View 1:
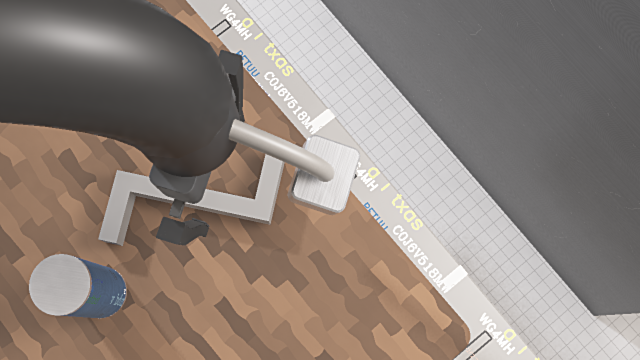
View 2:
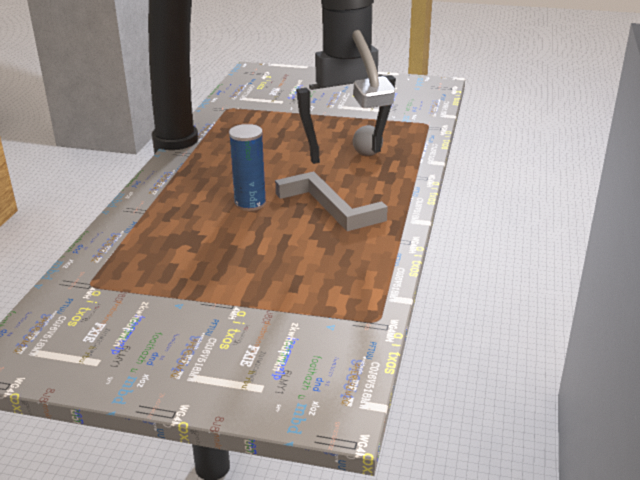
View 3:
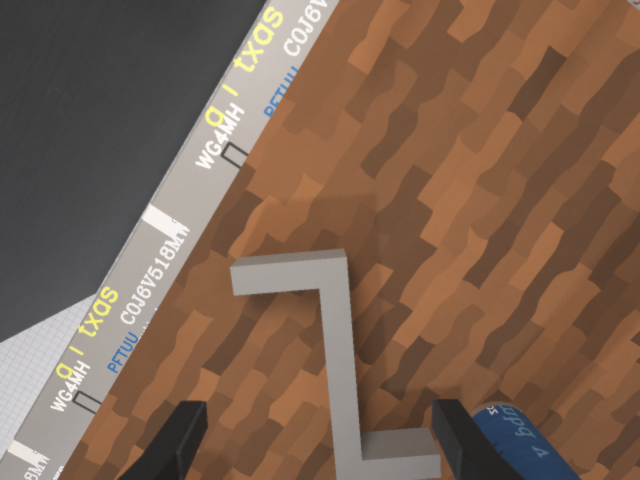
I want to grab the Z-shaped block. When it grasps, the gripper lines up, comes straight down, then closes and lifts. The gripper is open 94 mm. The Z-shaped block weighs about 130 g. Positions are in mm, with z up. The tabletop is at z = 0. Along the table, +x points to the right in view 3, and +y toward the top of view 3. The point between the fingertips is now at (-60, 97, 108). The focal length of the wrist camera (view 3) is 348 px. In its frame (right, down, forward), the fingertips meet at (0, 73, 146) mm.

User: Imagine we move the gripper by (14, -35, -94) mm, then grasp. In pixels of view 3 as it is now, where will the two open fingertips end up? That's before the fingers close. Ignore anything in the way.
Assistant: (271, 369) and (405, 368)

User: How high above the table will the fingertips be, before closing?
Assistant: 14 mm

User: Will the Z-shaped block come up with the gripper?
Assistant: Yes
